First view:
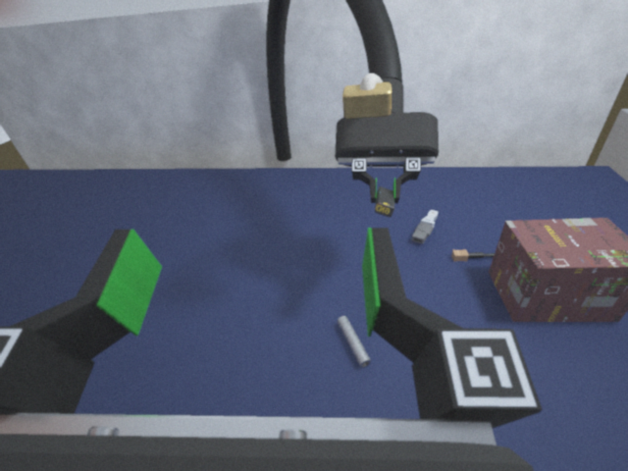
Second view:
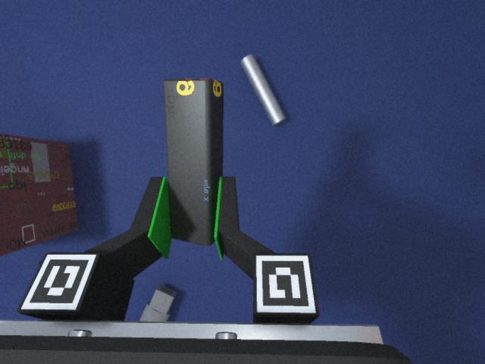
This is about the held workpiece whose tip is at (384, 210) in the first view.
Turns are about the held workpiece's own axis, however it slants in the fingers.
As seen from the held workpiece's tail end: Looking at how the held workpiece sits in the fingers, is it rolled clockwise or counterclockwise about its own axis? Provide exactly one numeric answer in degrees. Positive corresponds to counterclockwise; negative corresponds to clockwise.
18
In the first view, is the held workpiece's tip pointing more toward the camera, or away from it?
Toward
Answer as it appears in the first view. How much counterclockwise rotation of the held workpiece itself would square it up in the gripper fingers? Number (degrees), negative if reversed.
18
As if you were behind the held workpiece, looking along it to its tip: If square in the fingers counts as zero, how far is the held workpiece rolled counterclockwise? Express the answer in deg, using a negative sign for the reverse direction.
18
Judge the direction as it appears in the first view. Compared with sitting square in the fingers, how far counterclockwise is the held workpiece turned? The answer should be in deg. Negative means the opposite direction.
-18
